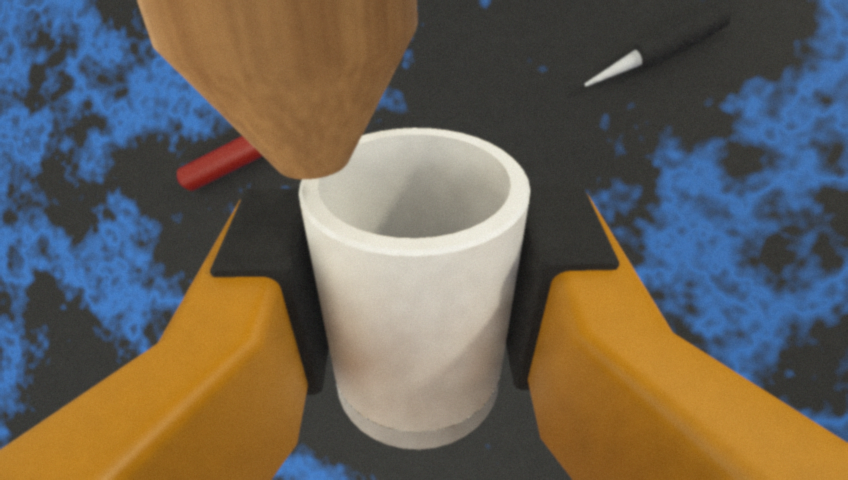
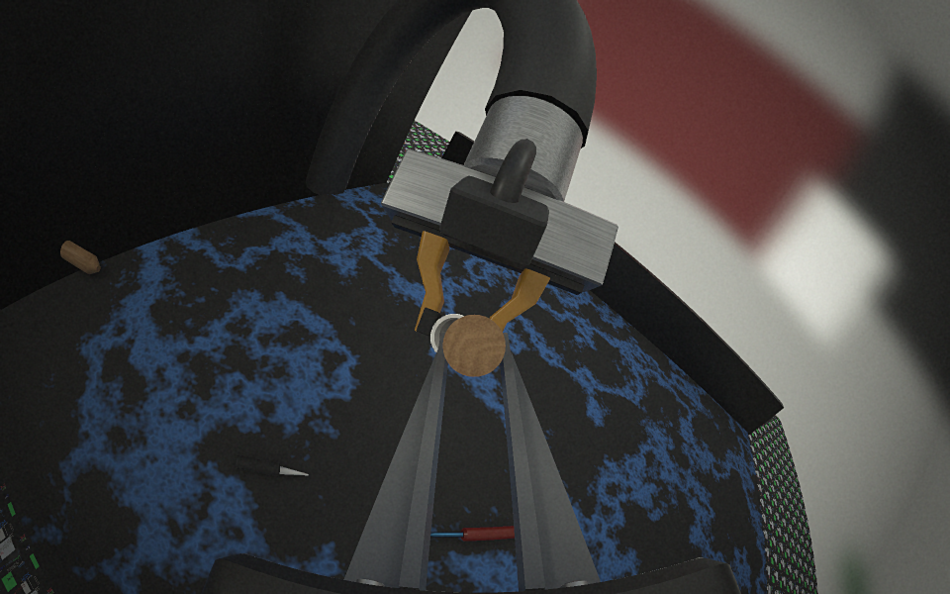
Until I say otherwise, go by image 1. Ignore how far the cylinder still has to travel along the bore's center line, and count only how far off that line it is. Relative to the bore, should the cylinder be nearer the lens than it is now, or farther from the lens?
Farther

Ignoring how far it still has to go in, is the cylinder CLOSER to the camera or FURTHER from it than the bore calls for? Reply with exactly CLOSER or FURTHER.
CLOSER

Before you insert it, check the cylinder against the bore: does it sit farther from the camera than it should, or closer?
Closer

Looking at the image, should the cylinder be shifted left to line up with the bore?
No

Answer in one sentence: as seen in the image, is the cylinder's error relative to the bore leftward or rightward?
Its error is leftward.
